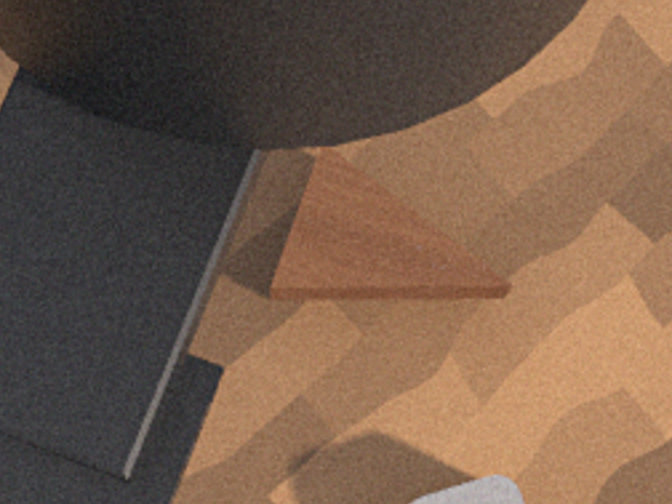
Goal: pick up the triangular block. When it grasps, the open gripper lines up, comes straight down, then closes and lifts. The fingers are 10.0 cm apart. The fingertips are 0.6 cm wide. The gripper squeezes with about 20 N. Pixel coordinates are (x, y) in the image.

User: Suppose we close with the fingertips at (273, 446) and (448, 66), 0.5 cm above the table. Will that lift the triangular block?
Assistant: Yes.
